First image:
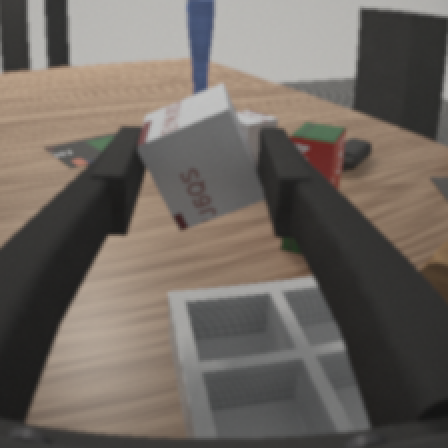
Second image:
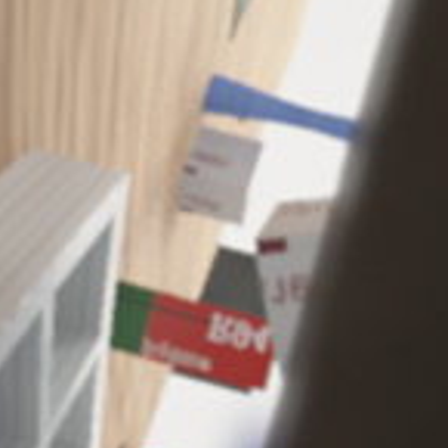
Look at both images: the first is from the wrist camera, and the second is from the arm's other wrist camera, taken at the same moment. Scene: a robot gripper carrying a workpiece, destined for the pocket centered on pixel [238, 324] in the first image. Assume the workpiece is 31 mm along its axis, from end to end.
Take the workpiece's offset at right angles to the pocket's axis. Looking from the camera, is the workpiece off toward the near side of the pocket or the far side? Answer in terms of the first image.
Far side
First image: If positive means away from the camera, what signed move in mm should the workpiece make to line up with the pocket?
-26.9 mm
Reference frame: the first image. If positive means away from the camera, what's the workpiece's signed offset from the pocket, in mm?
+26.9 mm
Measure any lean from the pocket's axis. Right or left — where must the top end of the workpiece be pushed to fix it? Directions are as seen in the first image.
It must be pushed to the right.
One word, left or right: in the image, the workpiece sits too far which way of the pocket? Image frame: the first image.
left
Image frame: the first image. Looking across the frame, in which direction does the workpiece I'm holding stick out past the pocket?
To the left.
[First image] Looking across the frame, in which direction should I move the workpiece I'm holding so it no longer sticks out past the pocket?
To the right.
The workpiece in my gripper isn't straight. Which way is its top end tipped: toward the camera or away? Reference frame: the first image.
Toward the camera.
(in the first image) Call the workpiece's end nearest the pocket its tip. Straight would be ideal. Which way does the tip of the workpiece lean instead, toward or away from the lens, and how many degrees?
Away from the lens, 5°
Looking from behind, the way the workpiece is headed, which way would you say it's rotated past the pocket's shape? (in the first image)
Clockwise.
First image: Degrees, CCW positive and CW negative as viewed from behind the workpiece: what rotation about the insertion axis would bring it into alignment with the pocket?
10°
